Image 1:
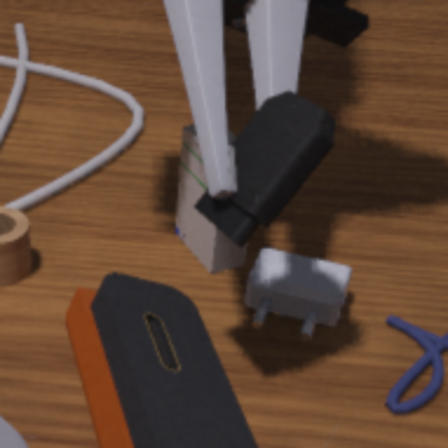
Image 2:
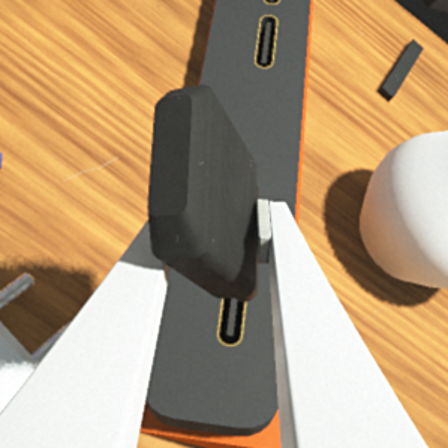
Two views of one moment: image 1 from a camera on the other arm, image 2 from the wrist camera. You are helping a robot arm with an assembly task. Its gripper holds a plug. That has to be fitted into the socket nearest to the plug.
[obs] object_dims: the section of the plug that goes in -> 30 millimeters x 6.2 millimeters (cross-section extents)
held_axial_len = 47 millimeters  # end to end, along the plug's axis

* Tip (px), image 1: (216, 227)
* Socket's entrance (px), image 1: (161, 341)
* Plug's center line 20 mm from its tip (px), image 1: (256, 176)
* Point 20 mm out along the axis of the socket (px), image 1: (187, 297)
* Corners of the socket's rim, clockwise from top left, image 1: (143, 313), (159, 316), (180, 371), (164, 367)
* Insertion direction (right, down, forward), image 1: [-0.42, 0.69, 0.59]
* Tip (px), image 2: (245, 239)
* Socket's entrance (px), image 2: (234, 297)
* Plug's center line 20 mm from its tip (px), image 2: (219, 210)
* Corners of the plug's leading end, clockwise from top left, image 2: (234, 182), (258, 180), (258, 300), (231, 301)
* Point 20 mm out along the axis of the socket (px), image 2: (238, 268)
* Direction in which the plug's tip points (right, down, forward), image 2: [0.32, 0.32, 0.89]
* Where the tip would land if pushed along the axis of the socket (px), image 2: (235, 312)
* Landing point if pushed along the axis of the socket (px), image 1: (156, 332)

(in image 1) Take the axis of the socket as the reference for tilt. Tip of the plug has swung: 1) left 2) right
1

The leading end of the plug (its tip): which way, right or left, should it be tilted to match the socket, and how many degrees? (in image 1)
Right, 8°

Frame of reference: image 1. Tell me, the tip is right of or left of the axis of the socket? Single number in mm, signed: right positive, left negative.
-3.3

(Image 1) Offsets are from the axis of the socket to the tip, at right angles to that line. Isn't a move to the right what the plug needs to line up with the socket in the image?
Yes

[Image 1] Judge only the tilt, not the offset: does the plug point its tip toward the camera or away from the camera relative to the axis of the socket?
Toward

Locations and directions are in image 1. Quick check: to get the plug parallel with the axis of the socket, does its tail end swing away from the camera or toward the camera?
Toward

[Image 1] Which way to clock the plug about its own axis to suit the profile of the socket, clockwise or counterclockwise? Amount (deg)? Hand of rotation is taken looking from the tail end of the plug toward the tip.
Clockwise, 4°

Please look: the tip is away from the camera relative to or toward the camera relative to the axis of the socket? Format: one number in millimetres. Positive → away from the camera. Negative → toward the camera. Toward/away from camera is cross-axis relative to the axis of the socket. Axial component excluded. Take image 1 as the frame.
3.7

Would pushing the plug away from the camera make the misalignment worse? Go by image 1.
Yes
